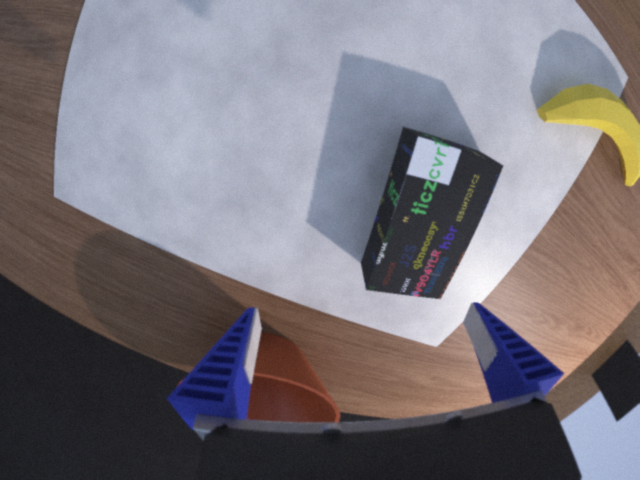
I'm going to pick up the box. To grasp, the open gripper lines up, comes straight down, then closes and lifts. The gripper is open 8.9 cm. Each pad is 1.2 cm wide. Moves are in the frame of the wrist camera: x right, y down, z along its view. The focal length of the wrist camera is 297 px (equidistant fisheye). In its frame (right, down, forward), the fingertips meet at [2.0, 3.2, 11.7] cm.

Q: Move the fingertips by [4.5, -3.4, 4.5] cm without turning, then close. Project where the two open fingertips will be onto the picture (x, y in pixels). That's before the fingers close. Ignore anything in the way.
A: [357, 237] and [496, 237]

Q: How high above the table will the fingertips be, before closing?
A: 3.5 cm

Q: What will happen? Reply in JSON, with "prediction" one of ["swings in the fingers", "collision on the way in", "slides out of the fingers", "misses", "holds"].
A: {"prediction": "misses"}

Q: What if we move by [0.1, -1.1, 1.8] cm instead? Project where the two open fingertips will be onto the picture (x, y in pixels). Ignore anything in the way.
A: [268, 285] and [452, 282]

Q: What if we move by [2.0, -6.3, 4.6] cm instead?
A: [311, 184] and [460, 188]

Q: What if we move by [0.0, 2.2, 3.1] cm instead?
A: [273, 343] and [437, 338]

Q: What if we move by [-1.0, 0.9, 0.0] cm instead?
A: [237, 337] and [444, 333]
